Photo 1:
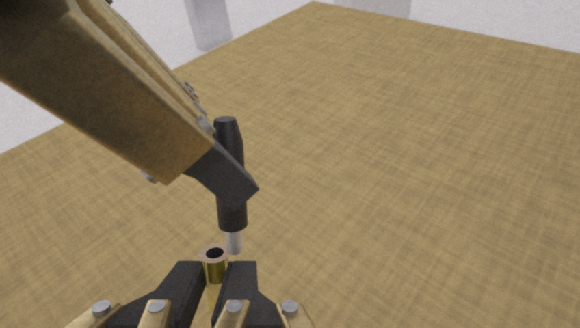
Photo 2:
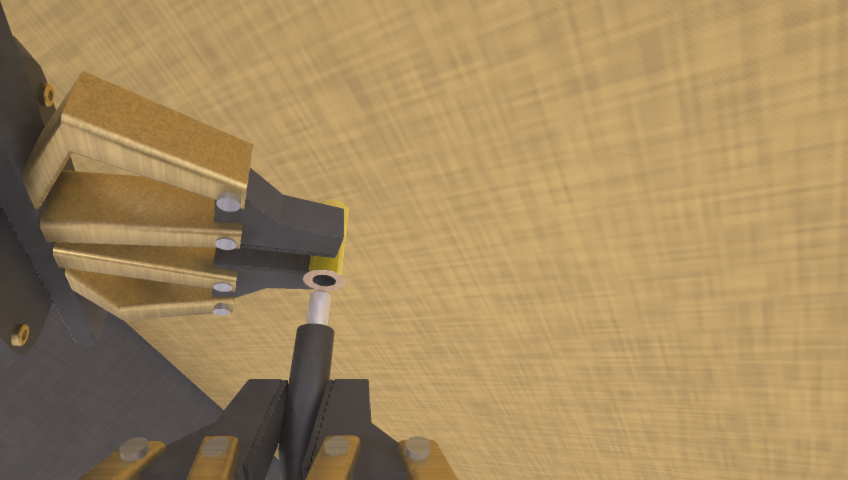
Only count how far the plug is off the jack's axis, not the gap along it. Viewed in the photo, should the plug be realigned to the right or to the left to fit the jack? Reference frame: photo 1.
Left
